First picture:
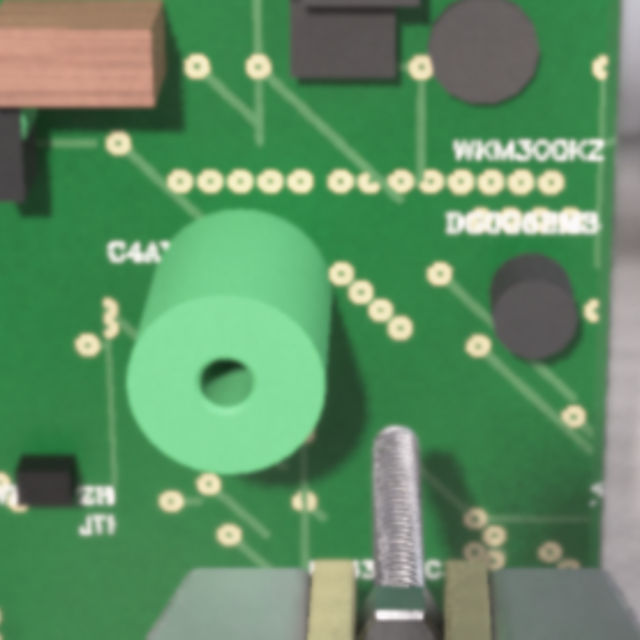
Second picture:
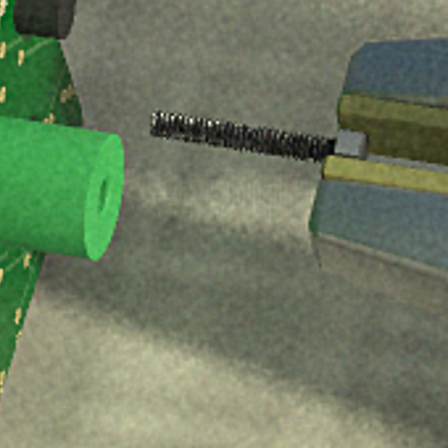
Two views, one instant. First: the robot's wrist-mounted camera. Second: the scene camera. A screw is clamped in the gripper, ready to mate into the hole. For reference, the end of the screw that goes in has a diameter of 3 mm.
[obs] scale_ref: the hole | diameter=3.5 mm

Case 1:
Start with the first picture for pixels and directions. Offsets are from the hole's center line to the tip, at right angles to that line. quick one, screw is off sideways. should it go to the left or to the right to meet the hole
to the left
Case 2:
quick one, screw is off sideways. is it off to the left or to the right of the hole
to the right
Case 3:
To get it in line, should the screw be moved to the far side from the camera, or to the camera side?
To the camera side, 2 mm.
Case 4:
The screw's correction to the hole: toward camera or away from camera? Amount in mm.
Toward camera, 2 mm.
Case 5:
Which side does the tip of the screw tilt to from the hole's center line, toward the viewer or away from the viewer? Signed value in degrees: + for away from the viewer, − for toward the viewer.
-1.3
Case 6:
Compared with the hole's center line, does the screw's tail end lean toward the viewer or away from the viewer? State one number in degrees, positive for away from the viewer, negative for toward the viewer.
1.3
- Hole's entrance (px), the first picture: x=225, y=385
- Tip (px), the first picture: x=396, y=445
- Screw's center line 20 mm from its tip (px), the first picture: x=399, y=628
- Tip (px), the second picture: x=153, y=123
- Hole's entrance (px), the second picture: x=104, y=197
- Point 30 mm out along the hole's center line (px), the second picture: x=400, y=244
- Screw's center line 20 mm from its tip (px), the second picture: x=344, y=153
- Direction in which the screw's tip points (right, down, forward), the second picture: [-0.98, -0.15, 0.12]
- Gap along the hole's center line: 2 mm
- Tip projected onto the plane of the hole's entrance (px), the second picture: x=138, y=120
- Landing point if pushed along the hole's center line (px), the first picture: x=396, y=433
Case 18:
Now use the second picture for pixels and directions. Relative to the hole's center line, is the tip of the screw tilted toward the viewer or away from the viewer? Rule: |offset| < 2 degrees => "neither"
neither
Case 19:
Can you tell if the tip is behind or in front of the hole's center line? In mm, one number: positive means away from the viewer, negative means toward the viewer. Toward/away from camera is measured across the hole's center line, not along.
8
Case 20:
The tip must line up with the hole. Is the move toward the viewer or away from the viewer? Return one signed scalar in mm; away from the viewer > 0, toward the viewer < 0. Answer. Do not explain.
-8
